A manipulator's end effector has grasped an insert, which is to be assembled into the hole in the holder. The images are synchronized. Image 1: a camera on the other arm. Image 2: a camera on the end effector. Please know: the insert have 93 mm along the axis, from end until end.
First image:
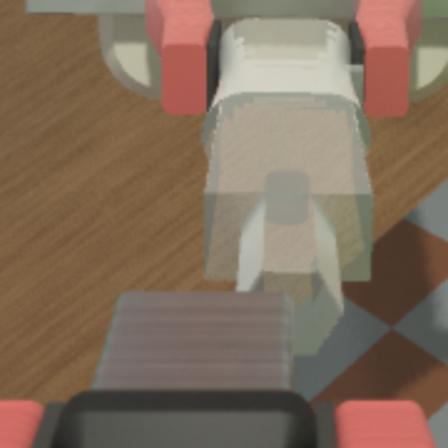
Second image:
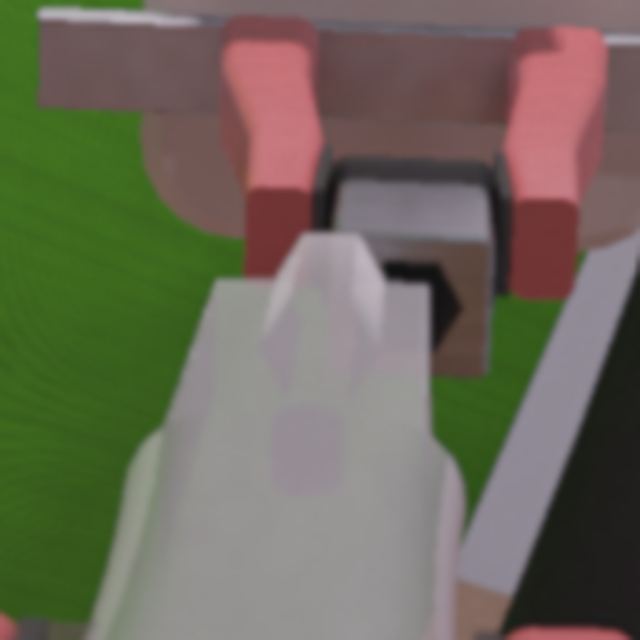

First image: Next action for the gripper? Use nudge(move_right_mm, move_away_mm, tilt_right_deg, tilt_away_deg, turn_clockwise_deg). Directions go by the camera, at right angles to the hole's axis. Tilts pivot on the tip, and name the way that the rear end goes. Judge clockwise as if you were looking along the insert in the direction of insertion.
nudge(-7.4, 3.9, 0, 1, 1)
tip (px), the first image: [289, 314]
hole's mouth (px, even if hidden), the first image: [205, 363]
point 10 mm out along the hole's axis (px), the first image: [211, 314]
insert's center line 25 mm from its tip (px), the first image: [287, 209]
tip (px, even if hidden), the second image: [330, 277]
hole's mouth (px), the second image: [410, 306]
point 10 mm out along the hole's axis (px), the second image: [409, 343]
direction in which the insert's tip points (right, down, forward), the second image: [0.01, -0.12, 0.99]
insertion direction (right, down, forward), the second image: [0.01, -0.15, 0.99]
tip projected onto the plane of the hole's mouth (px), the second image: [332, 268]
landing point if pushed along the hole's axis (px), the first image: [289, 327]
